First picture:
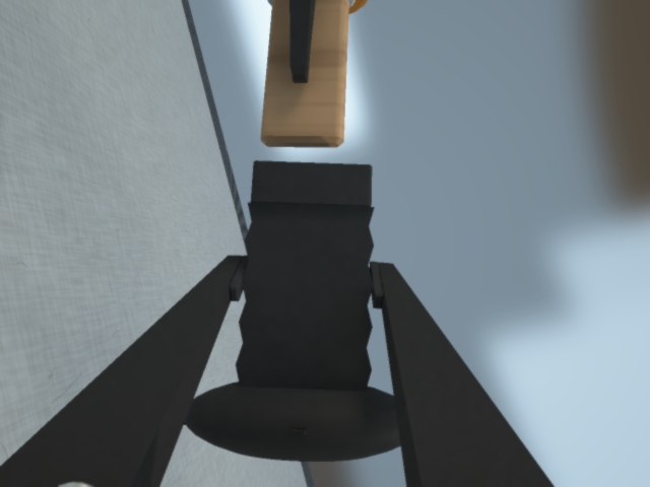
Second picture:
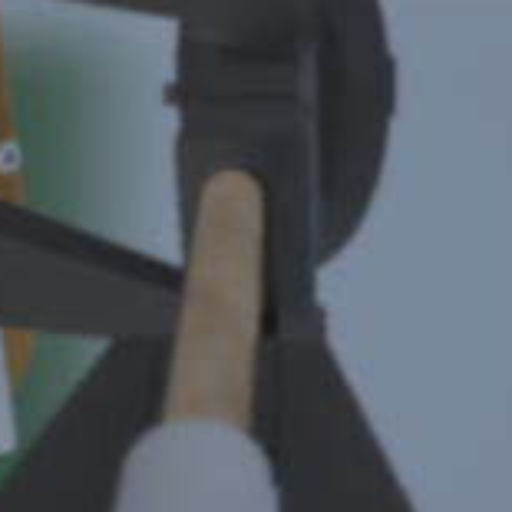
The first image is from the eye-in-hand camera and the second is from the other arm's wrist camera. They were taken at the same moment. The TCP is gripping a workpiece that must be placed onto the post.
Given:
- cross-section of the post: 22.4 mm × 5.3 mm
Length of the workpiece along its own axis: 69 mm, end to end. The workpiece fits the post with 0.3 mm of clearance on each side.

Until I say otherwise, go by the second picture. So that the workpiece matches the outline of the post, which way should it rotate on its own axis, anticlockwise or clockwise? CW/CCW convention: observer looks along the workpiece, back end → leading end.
Anticlockwise
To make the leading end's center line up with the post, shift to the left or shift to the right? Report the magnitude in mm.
Left, 1 mm
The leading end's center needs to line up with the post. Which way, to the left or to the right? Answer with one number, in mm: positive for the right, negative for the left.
-1
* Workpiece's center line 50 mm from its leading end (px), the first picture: [304, 366]
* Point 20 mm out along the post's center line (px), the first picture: [297, 217]
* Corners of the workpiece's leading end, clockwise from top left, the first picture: [252, 159], [372, 164], [367, 181], [260, 177]
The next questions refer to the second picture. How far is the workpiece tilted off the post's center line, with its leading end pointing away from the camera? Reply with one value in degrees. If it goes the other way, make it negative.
0
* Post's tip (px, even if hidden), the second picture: [231, 278]
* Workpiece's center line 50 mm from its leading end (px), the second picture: [278, 117]
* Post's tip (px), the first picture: [301, 145]
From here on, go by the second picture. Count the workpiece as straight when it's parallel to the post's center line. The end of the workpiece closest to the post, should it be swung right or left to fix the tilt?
It should be swung right.
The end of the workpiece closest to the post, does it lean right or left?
It leans left.
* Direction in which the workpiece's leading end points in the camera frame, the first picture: [0.04, -0.98, 0.19]
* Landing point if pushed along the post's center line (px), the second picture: [244, 311]
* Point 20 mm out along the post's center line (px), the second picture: [239, 197]
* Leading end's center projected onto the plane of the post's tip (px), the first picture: [314, 147]
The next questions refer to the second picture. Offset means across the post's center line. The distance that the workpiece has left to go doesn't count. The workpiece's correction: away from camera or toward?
Toward the camera.
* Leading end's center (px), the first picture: [313, 171]
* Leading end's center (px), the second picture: [246, 280]
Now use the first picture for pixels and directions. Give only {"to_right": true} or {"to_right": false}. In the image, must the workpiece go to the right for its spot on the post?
{"to_right": false}
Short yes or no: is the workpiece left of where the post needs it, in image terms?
No
